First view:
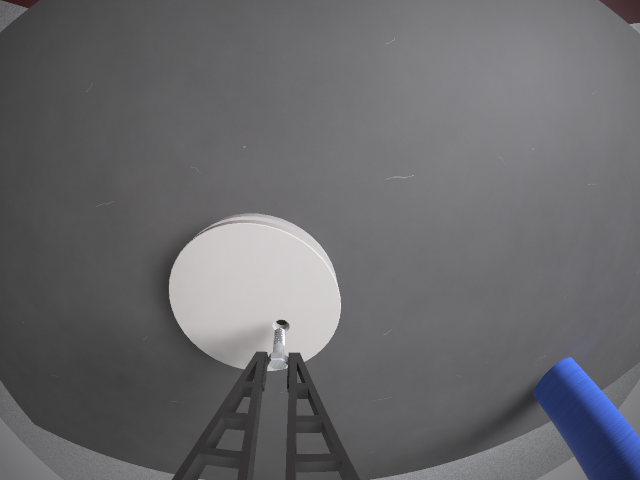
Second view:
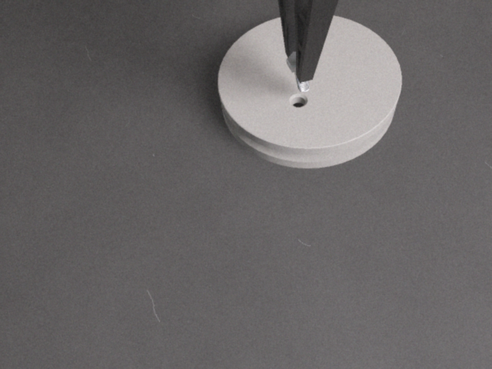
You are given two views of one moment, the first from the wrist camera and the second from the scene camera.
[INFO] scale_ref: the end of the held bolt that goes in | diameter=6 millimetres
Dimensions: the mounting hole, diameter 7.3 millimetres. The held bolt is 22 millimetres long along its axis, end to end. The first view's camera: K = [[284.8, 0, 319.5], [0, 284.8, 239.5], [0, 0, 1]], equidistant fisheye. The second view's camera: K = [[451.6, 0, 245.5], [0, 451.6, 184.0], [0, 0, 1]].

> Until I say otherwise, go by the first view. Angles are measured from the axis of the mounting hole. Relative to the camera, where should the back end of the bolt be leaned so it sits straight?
Toward the camera
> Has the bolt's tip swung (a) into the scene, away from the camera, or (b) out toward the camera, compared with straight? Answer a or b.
b
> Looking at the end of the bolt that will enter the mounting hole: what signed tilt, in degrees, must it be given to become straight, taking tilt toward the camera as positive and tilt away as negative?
-10°
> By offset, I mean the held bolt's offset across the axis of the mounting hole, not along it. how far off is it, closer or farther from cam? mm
closer, 3 mm
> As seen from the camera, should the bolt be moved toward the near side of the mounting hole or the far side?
far
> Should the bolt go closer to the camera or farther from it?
Farther
